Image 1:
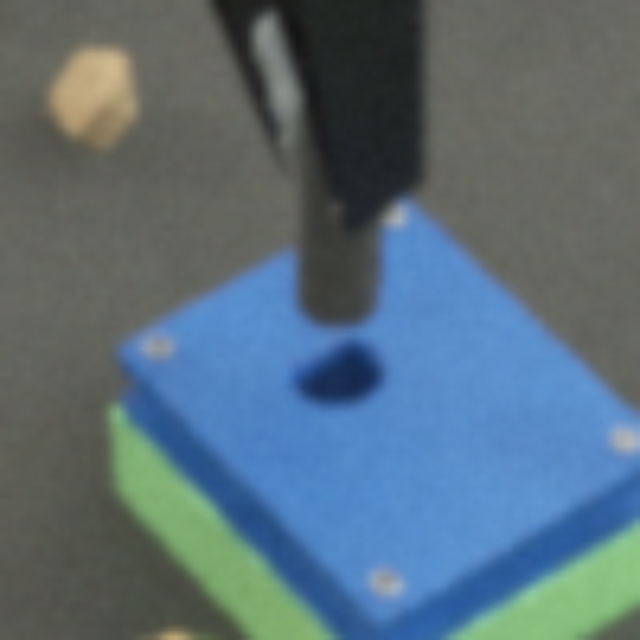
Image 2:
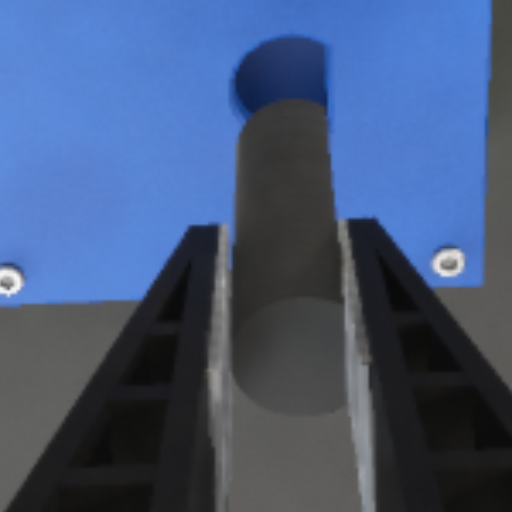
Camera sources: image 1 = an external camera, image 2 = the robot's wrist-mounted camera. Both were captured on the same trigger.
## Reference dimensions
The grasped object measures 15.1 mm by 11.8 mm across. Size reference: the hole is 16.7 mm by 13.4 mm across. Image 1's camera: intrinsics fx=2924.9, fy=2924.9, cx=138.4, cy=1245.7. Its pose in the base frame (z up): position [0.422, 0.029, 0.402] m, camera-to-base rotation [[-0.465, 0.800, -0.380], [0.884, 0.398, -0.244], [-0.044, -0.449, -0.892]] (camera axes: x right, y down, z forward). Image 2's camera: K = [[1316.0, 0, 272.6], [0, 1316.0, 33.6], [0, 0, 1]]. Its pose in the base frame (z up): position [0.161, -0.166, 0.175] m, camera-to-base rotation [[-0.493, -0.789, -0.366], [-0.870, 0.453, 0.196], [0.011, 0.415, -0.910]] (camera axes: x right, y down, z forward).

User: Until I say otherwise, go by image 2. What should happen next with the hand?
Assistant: It's lined up and straight, so slide it straight in.
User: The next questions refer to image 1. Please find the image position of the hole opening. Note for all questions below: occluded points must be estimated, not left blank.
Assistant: (336, 368)
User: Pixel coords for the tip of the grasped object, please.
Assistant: (337, 298)
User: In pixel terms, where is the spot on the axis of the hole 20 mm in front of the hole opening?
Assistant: (338, 284)
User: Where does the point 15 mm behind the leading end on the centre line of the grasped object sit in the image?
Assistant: (339, 231)
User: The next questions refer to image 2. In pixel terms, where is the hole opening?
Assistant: (291, 91)
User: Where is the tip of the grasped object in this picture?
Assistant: (293, 150)
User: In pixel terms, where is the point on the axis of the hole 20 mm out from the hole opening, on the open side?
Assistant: (295, 162)
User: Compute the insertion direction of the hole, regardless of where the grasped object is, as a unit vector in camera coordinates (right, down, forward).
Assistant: [-0.01, -0.42, 0.91]
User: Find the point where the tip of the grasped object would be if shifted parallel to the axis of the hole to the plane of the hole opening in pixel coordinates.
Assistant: (290, 90)
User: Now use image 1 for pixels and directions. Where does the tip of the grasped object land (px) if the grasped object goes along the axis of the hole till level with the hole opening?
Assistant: (336, 369)
